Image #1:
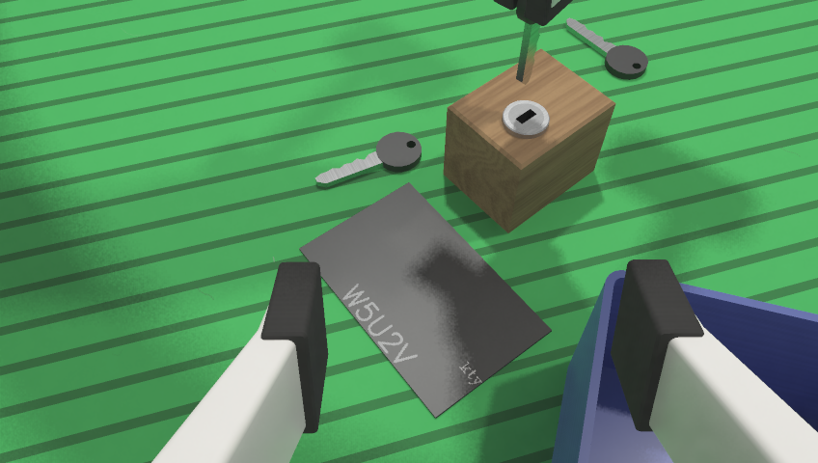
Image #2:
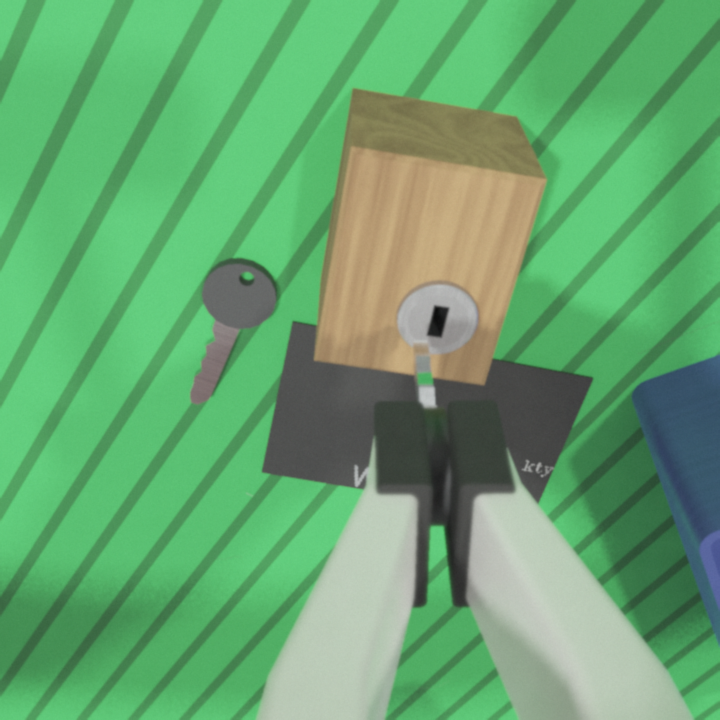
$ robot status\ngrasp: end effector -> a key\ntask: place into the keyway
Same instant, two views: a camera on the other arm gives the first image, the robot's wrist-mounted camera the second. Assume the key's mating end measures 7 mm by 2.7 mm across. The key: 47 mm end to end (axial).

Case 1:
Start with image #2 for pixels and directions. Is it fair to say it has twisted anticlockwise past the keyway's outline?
Yes
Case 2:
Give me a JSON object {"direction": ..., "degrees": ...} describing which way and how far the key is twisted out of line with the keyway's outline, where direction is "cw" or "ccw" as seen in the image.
{"direction": "ccw", "degrees": 10}
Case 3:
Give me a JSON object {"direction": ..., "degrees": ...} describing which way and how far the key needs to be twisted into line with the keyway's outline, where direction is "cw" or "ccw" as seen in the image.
{"direction": "cw", "degrees": 10}
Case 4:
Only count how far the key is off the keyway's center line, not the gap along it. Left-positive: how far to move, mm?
-4.3 mm
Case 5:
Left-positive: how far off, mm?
4.3 mm
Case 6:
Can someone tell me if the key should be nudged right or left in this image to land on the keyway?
It should be nudged right.
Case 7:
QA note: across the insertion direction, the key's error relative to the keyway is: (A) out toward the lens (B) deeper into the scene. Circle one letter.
A
